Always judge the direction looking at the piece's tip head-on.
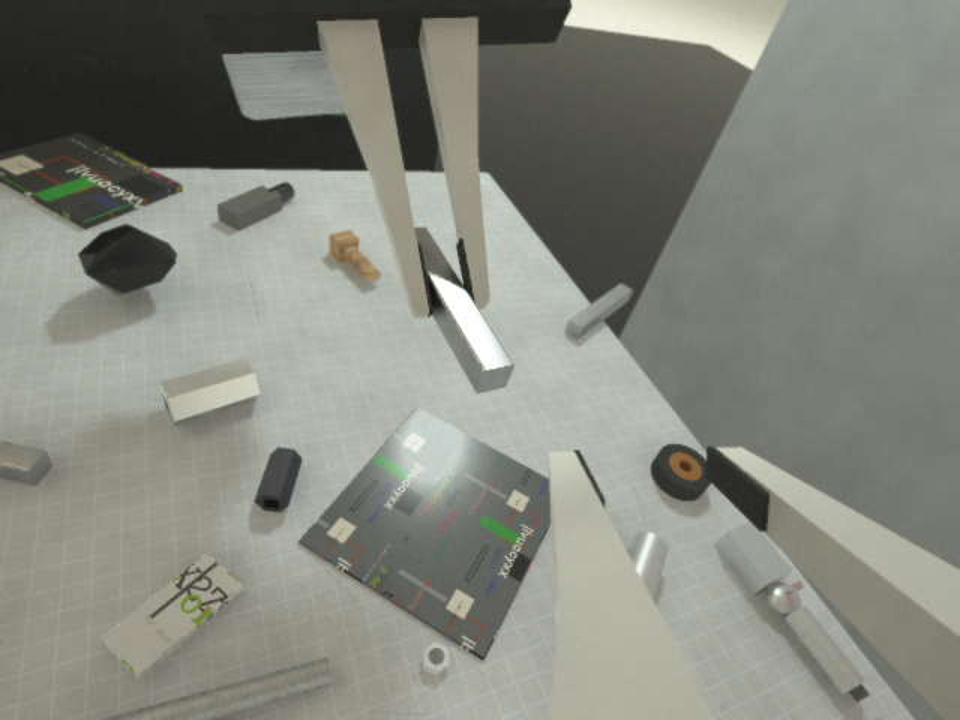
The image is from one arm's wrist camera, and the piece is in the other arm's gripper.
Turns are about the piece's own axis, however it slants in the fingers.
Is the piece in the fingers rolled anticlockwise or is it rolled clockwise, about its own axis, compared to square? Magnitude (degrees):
10° clockwise
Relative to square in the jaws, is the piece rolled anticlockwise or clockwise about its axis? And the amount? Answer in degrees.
10° clockwise
